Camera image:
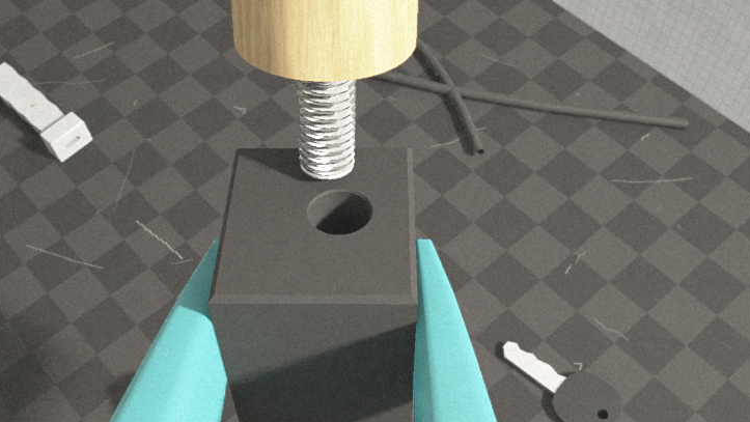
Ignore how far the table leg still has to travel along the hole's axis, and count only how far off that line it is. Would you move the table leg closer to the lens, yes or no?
Yes
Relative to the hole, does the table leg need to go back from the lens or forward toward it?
Forward toward the lens, 11 mm.
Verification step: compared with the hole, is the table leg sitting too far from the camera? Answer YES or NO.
YES
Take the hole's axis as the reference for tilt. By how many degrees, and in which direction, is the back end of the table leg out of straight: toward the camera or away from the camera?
6.7°, away from the camera
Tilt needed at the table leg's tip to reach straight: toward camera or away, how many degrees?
Away, 6.7°
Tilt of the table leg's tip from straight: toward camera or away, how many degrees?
Toward, 6.7°
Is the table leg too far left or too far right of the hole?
left
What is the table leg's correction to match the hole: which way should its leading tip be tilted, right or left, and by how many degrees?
Right, 2.6 degrees
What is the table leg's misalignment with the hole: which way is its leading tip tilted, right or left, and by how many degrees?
Left, 2.6 degrees
